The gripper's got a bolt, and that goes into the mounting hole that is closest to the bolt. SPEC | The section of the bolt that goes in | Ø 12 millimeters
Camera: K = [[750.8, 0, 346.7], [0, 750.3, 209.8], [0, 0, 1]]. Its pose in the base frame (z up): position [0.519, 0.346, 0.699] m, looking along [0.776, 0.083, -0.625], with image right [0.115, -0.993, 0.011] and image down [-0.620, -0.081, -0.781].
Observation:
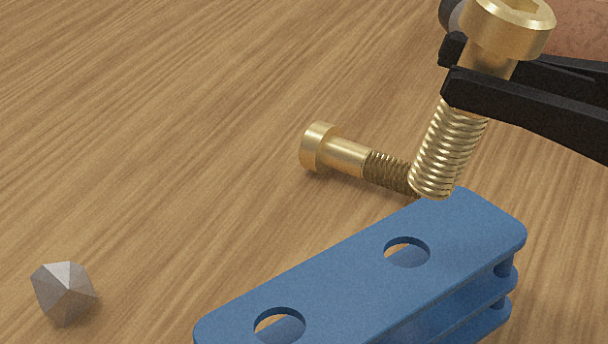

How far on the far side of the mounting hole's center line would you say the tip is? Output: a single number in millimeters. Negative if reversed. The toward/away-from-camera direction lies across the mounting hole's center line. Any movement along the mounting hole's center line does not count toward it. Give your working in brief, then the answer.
Tip at (428, 185), mounting hole at (406, 251)
Gap along the axis ≈ 23.8 mm
Pushed straight in, it lands at (421, 257)
Its miss has a component of 4.7 px closer to the camera
Scale that way ≈ 2.52 px/mm
Offset = 4.7 / 2.52 = 1.9 mm
=> -1.9

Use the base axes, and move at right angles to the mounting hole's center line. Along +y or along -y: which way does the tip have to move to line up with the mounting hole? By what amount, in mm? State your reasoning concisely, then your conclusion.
Move right ≈ -4.1 mm, along [-0.01, -1.00, 0.00]
Move farther from the camera ≈ 1.9 mm, along [1.00, -0.01, 0.00]
y: -4.1 × -1.0 + 1.9 × -0.01 = 4.1 mm
=> +y, 4.1 mm

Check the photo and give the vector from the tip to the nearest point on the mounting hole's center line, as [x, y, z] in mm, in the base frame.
[1.9, 4.0, 0.0]

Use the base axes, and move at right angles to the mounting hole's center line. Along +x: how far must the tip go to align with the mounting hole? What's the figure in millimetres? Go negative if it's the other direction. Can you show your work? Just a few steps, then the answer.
Move right ≈ -4.1 mm, along [-0.01, -1.00, 0.00]
Move farther from the camera ≈ 1.9 mm, along [1.00, -0.01, 0.00]
x: -4.1 × -0.01 + 1.9 × 1.0 = 1.9 mm
=> 1.9

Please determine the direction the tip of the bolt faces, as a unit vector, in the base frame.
[-0.01, 0.28, -0.96]

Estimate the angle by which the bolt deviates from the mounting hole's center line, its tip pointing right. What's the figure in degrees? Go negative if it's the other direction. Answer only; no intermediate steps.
-16

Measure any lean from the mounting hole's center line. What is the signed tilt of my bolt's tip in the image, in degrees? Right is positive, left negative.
-16°

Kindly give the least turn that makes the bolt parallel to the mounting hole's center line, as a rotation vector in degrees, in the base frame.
[-16, 0, 0]

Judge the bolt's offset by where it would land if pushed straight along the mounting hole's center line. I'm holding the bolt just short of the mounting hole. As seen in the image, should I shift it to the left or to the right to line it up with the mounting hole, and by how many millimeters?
To the left, 4.1 mm

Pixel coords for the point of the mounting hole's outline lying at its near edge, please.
(405, 267)

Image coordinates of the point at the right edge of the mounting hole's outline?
(430, 254)

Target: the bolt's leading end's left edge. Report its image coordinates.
(406, 178)

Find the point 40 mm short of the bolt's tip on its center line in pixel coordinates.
(496, 42)

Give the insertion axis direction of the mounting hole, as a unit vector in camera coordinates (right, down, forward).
[-0.01, 0.78, 0.62]

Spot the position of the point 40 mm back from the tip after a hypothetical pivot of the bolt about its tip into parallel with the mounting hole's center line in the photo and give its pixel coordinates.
(444, 33)

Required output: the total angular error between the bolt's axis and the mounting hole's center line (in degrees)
16°
